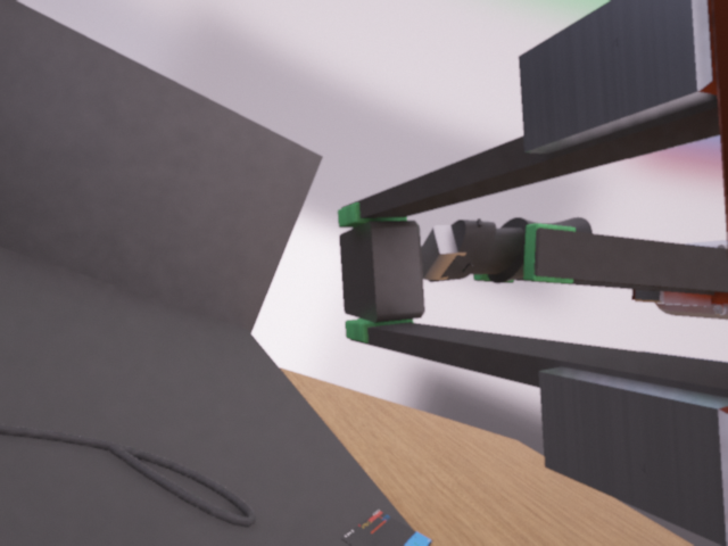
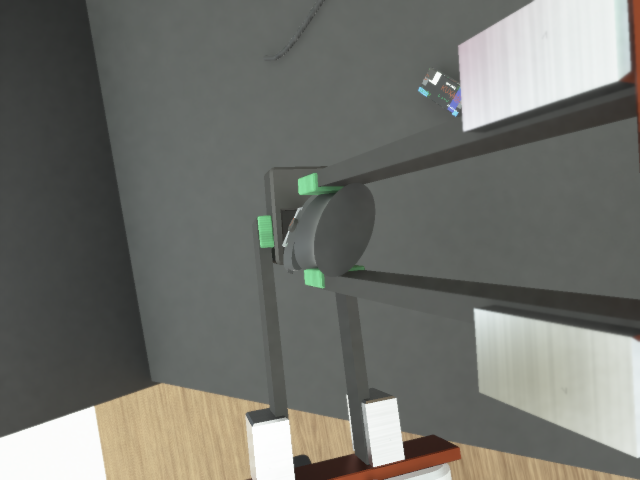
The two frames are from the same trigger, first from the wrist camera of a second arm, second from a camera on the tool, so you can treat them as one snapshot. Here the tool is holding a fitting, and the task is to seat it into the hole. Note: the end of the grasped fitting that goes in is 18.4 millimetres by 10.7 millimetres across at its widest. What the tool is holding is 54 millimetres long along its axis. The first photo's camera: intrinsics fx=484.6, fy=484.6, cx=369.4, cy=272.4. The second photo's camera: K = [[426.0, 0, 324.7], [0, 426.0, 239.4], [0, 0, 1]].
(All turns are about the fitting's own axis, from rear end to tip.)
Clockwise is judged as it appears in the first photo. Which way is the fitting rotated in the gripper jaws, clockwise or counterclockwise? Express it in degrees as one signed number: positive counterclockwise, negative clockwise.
+28

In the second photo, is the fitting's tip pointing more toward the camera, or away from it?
Away

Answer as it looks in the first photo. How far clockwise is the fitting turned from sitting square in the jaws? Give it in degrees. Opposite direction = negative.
-28

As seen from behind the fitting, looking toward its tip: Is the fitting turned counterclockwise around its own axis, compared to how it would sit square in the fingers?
No
